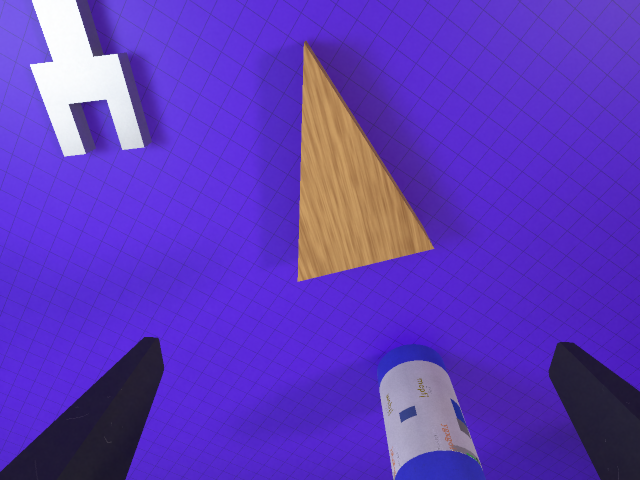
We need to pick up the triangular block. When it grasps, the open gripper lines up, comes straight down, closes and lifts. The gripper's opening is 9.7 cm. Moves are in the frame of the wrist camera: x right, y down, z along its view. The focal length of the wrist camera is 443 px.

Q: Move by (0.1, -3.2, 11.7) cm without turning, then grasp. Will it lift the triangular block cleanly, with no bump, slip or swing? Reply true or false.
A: true

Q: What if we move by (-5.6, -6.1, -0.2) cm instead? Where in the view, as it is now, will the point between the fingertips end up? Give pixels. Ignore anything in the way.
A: (130, 107)
